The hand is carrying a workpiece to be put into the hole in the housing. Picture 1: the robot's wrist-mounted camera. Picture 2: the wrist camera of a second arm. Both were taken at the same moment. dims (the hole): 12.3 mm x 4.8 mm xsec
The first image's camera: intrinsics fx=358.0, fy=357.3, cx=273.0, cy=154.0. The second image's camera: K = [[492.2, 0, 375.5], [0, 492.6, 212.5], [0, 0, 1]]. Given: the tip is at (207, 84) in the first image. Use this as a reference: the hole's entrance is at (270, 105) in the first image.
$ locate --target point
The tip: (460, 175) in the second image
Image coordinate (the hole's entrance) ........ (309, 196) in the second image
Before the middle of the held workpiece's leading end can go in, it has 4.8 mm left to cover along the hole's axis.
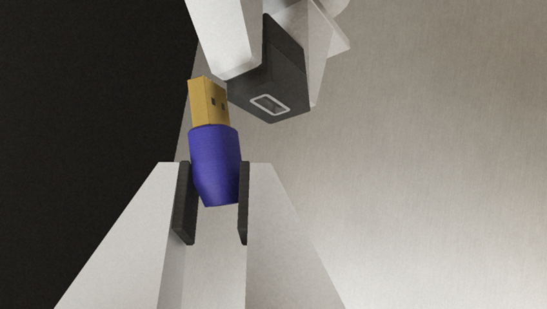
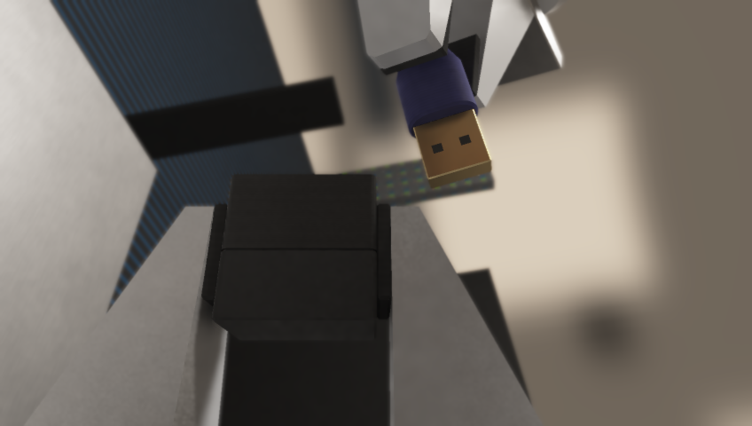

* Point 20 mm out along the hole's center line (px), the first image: (274, 165)
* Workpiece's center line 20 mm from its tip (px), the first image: (217, 162)
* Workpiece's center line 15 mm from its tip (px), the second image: (440, 111)
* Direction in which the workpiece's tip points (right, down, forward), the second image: [0.19, 0.88, -0.43]
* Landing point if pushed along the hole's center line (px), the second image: (462, 198)
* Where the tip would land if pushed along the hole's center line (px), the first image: (207, 67)
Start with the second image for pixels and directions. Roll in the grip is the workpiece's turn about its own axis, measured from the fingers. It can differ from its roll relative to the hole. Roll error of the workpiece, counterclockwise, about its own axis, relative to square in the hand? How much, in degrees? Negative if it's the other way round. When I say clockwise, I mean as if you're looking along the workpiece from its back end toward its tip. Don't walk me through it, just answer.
19
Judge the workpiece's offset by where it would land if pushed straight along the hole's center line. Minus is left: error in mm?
27.6 mm
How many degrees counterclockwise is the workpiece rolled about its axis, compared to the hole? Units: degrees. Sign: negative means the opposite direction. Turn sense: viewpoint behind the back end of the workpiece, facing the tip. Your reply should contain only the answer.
-14
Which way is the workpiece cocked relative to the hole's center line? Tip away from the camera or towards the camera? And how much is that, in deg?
1° towards
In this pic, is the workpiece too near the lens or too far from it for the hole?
Too far
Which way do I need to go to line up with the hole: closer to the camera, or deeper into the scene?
Closer to the camera.
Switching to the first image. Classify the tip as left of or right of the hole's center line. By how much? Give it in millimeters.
17.3 mm left
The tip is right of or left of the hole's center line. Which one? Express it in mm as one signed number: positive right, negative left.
-17.3
